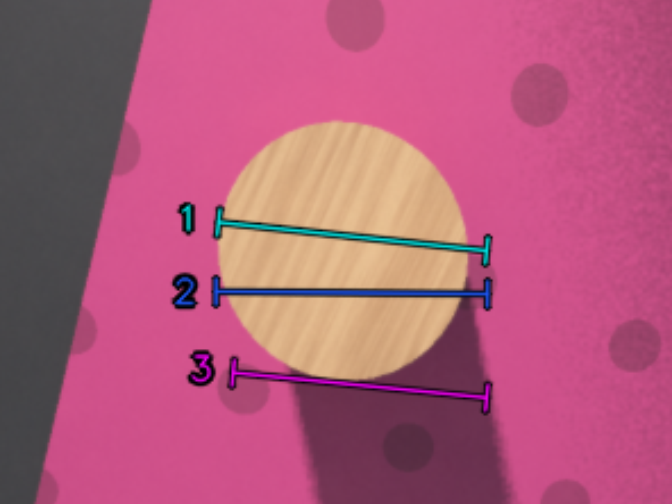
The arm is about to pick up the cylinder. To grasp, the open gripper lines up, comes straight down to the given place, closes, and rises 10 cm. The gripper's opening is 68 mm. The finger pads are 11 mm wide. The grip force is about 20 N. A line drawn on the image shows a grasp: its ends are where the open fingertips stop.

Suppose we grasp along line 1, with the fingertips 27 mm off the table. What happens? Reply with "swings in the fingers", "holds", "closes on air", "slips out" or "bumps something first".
holds
